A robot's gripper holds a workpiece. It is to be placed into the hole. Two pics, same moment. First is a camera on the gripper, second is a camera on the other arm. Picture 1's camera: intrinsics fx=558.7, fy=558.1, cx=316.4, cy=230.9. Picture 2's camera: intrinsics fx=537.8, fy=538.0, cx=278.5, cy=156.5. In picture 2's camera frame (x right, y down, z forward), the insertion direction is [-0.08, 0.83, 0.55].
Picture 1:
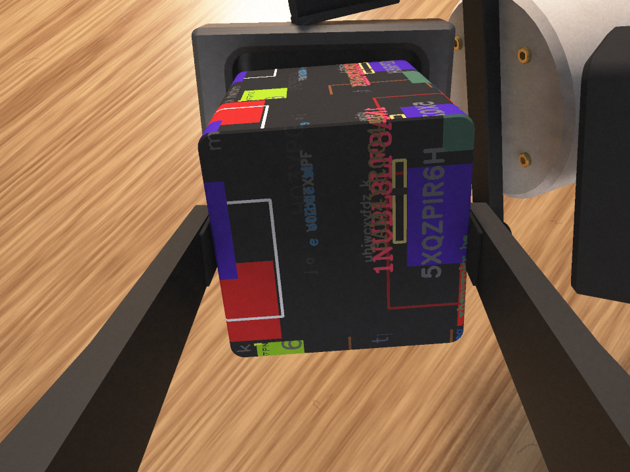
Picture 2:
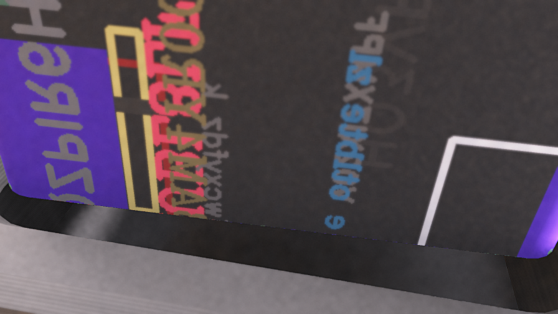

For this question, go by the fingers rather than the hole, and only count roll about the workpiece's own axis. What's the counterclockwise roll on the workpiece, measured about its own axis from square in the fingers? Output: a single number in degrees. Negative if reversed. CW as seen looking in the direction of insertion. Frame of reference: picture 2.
3
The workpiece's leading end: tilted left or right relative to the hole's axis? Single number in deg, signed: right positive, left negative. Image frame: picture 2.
1
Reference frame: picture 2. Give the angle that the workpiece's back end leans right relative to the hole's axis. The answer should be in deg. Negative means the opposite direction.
-1
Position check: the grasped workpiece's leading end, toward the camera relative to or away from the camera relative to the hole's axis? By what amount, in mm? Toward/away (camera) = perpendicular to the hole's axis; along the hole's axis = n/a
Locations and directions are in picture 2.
0 mm
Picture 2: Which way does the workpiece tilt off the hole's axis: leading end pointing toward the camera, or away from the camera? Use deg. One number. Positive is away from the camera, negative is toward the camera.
2
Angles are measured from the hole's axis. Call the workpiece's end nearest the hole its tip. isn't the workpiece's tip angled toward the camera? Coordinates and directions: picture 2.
no
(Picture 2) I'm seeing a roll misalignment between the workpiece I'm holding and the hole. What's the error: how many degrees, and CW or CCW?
3° CCW
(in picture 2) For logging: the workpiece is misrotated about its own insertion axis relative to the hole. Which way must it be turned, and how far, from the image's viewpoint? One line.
clockwise 3 degrees
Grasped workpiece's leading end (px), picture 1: (327, 151)
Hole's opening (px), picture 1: (327, 146)
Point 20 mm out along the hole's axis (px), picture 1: (328, 167)
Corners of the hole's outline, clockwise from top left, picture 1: (229, 54), (423, 49), (413, 226), (244, 229)
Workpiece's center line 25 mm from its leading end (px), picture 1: (332, 179)
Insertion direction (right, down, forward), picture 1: [0.01, -0.42, 0.91]
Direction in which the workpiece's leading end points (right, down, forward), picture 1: [-0.03, -0.43, 0.90]
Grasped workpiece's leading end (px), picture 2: (295, 93)
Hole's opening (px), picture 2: (303, 104)
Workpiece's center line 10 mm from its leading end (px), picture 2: (302, 17)
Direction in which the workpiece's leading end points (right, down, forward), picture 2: [-0.06, 0.81, 0.58]
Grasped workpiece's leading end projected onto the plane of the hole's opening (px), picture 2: (294, 103)
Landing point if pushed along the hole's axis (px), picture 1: (327, 149)
